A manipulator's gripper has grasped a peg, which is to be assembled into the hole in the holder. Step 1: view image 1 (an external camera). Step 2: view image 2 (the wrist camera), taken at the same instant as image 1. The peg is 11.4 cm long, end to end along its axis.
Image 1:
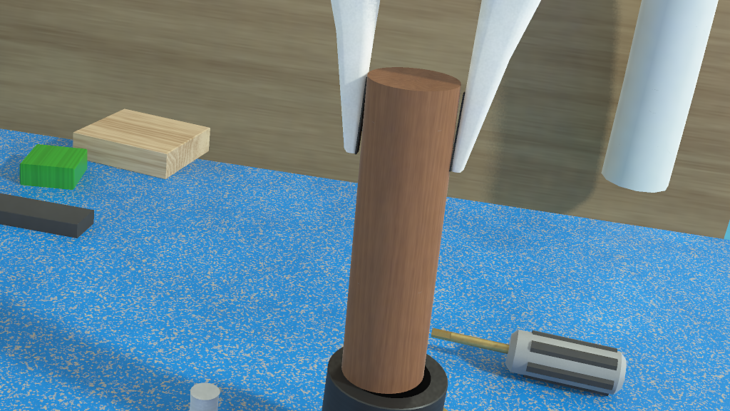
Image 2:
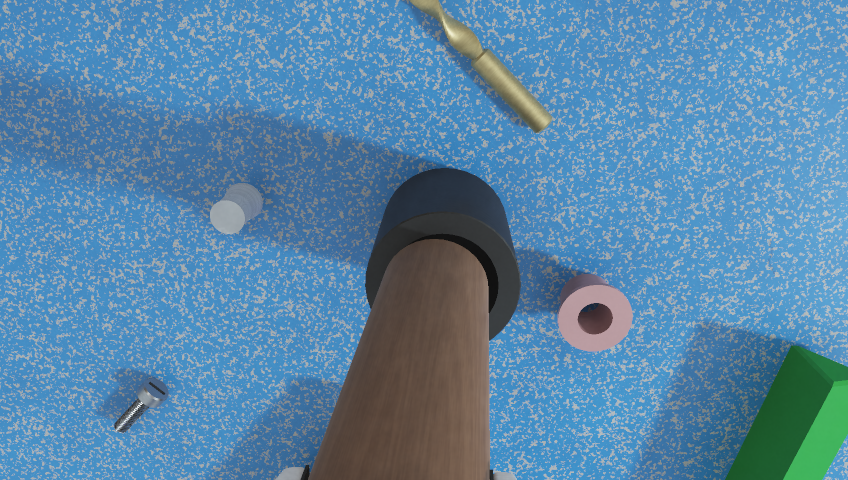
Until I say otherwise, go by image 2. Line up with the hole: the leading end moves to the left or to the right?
right

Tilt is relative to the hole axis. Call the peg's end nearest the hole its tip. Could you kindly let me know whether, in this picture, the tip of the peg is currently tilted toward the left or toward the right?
The tip is tilted toward the right.

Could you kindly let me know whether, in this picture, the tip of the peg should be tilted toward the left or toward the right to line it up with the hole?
The tip should be tilted toward the left.
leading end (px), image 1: (382, 369)
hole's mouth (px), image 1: (388, 372)
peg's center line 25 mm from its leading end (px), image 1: (388, 312)
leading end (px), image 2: (435, 288)
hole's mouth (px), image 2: (442, 286)
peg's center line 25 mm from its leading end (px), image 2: (428, 326)
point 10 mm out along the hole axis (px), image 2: (442, 300)
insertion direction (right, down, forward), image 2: [0.04, -0.33, 0.94]
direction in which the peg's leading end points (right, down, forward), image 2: [0.08, -0.33, 0.94]
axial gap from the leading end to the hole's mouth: 0.9 mm
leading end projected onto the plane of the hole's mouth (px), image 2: (435, 287)
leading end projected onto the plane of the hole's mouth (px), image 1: (382, 371)
